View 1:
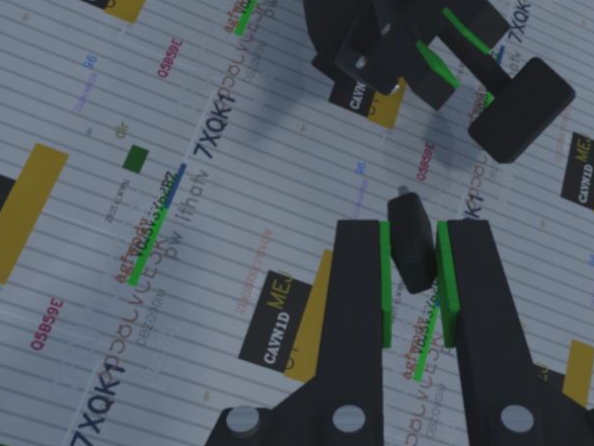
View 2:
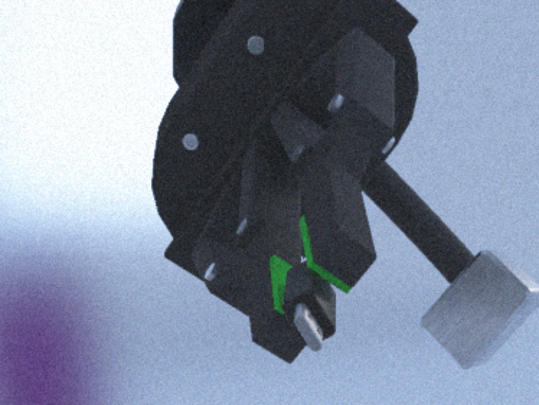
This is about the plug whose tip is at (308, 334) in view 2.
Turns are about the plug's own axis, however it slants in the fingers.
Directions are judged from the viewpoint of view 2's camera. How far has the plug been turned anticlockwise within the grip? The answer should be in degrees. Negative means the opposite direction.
-23

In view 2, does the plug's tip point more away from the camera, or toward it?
Toward
